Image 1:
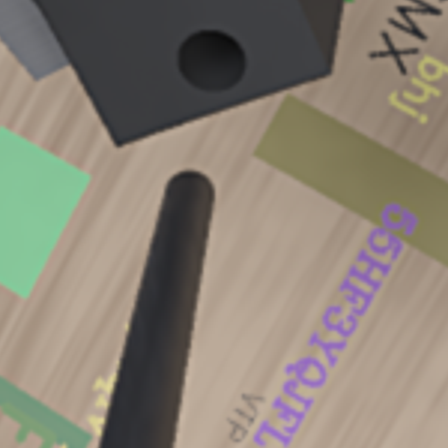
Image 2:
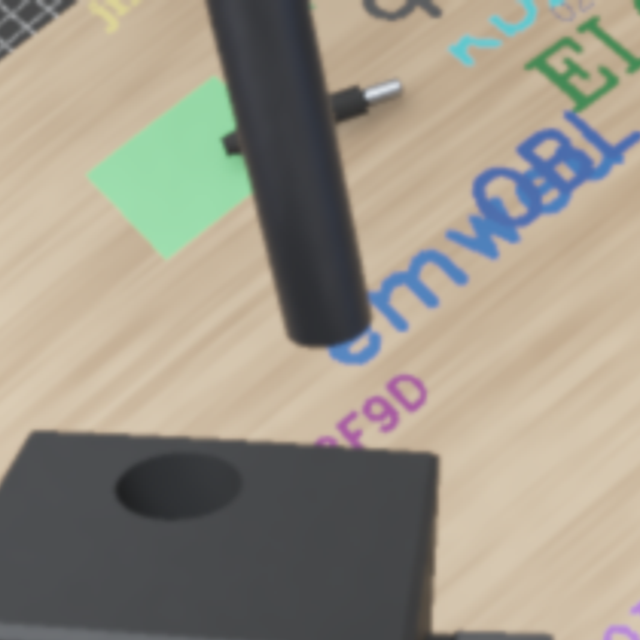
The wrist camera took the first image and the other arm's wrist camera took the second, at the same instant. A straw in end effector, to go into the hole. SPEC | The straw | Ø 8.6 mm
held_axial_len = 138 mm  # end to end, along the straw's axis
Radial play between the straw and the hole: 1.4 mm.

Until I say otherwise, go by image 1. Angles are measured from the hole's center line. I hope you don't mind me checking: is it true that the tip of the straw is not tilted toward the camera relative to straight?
Yes

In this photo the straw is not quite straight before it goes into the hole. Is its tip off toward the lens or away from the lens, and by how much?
Away from the lens, 12°

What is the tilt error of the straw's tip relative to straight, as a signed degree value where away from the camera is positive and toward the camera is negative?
+12°

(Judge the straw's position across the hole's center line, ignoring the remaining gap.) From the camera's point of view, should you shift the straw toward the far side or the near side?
The near side

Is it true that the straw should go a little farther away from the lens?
No

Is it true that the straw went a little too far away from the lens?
Yes
